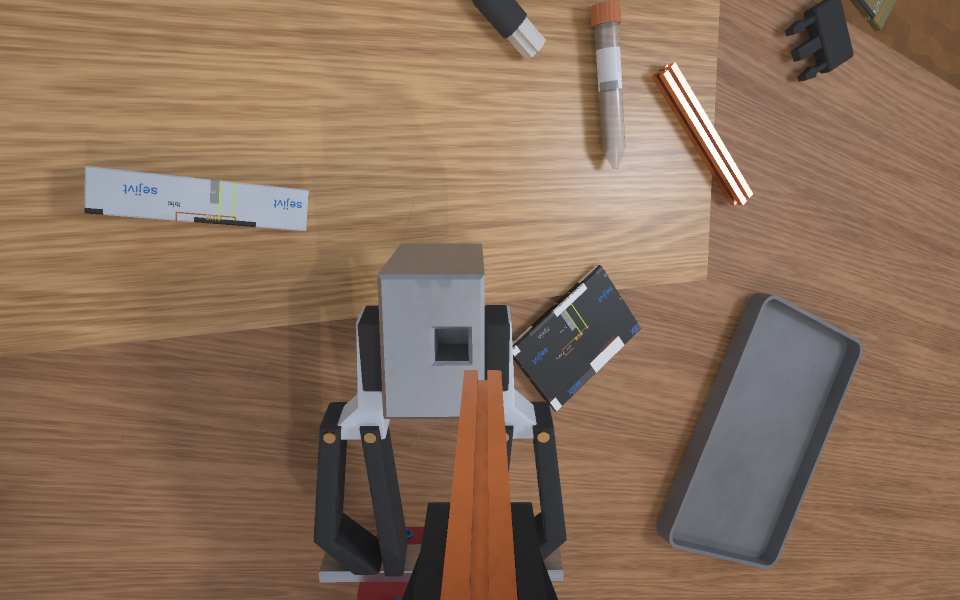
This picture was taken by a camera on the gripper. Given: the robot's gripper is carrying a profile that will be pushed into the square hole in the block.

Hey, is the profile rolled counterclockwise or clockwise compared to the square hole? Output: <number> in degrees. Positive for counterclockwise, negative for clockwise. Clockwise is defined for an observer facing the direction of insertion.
0
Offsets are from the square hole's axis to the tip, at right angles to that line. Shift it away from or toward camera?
Away
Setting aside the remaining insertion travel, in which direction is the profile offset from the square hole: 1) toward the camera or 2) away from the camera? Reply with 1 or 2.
1
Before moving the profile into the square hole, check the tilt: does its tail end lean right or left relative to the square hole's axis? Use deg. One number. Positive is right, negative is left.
-1
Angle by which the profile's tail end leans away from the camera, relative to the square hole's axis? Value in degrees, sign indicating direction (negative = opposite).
-1
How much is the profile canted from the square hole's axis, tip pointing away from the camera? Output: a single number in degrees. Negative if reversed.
1
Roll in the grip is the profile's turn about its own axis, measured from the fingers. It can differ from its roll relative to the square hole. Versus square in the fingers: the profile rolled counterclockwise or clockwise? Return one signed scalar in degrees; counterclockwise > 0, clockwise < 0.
0
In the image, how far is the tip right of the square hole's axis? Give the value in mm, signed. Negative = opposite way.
9.9
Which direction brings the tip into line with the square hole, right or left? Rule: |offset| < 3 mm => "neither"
Left
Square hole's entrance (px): [451, 346]
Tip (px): [482, 387]
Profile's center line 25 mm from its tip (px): [482, 426]
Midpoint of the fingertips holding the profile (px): [480, 515]
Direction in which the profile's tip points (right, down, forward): [0.01, -0.23, 0.97]
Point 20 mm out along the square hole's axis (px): [449, 367]
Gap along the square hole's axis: 37.1 mm
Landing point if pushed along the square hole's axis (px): [481, 344]
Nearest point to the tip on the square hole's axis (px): [446, 389]
